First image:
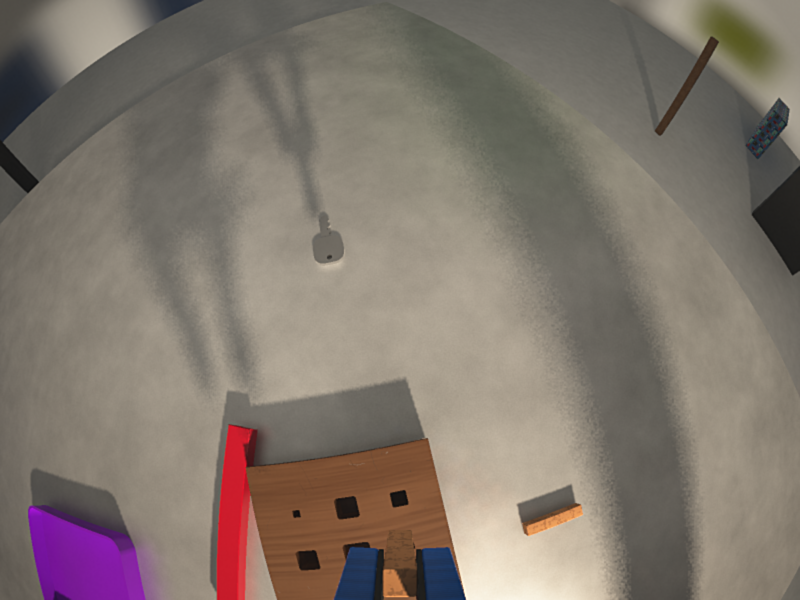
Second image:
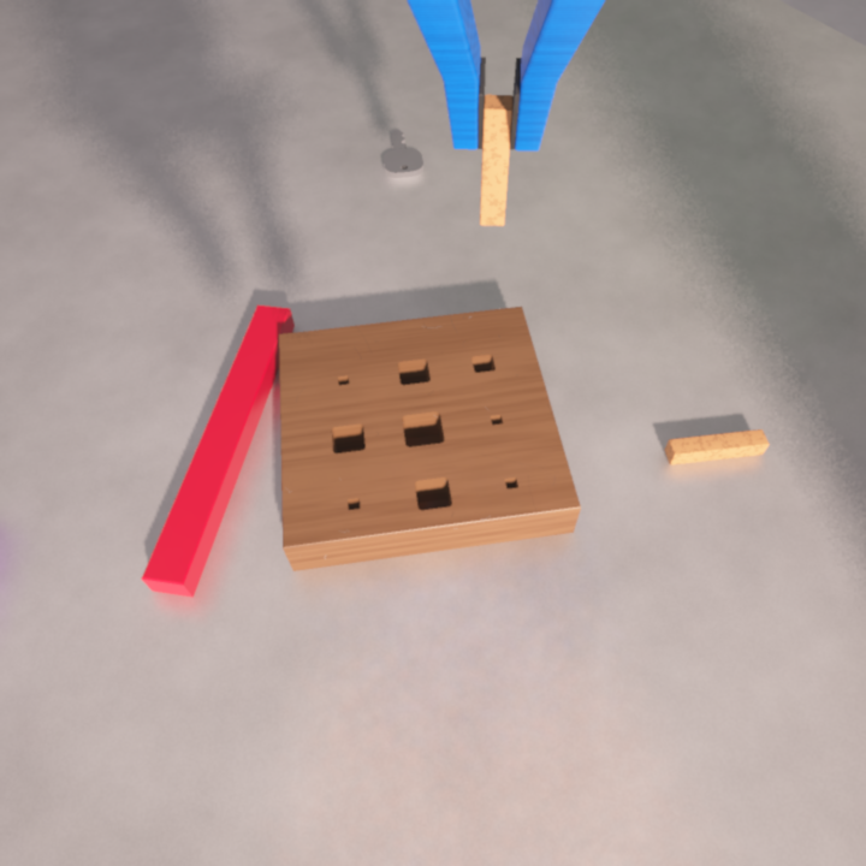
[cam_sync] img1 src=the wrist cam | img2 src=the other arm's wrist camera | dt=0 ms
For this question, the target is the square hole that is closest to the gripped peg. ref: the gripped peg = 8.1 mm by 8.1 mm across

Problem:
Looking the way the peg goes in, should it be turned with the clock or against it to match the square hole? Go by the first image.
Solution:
Against it

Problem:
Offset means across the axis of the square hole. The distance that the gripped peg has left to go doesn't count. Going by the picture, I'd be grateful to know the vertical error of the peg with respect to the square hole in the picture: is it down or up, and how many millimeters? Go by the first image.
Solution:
Down, 2.0 mm

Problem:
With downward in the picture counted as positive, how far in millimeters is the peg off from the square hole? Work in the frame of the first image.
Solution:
+2.0 mm
